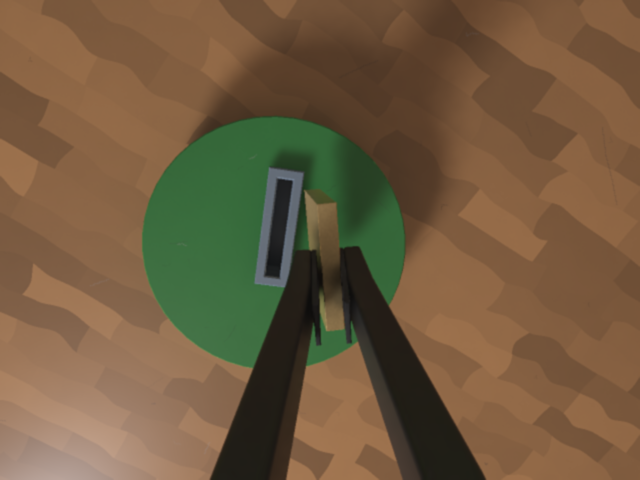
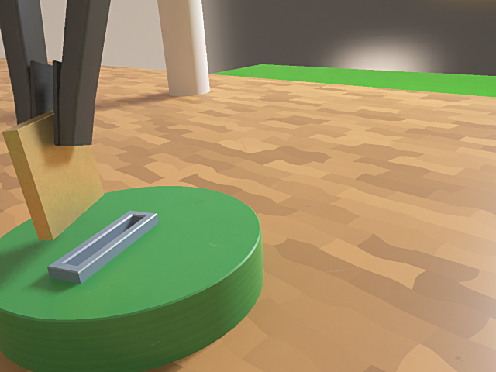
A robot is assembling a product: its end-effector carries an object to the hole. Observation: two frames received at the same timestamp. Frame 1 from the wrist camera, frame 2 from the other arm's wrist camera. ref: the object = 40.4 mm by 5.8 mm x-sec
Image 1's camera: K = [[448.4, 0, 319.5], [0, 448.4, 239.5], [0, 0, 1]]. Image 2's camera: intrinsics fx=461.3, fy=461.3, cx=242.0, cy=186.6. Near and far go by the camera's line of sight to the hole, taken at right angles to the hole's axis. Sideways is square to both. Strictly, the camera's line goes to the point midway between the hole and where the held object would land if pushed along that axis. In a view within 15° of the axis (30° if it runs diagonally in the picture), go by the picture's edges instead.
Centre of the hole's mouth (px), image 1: [278, 229]
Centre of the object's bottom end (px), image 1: [316, 240]
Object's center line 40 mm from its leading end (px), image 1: [331, 268]
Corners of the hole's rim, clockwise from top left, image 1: [277, 178], [293, 180], [279, 277], [264, 276]
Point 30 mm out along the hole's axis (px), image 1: [275, 247]
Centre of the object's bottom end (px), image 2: [74, 215]
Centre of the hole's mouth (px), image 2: [107, 237]
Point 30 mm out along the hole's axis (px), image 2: [92, 163]
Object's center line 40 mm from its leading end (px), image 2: [44, 116]
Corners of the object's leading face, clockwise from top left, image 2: [39, 241], [92, 195], [104, 194], [53, 240]
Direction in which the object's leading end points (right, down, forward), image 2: [0.14, 0.92, 0.36]
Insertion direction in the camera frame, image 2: [0.07, 0.93, 0.36]
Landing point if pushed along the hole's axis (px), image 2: [78, 231]
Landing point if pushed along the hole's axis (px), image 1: [315, 236]

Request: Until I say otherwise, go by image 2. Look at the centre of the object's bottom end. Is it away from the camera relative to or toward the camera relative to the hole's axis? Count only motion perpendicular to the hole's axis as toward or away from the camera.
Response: Away

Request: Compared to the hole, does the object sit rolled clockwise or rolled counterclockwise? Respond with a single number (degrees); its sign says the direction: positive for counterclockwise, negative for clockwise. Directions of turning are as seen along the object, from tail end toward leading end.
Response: +13

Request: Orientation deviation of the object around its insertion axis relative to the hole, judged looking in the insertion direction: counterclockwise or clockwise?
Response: counterclockwise

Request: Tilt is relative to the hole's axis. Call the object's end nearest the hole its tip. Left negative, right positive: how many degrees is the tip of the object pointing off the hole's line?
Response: 4°

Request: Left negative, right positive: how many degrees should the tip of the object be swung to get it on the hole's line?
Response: -4°

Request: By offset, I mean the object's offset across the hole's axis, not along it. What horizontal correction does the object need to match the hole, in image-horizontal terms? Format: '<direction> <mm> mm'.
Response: right 10.1 mm

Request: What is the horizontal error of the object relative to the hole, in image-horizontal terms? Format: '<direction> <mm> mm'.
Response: left 10.1 mm
